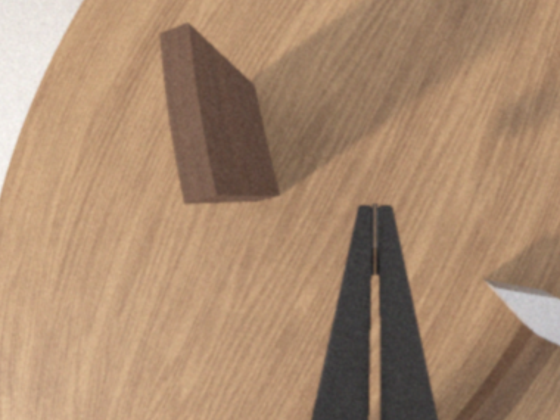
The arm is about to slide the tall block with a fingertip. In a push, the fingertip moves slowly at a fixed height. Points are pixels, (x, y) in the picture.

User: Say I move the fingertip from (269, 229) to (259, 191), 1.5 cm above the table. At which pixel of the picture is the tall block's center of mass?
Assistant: (227, 128)

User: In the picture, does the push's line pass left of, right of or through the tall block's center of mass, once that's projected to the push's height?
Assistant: Through it

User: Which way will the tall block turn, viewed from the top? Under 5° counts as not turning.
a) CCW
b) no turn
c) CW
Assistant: b
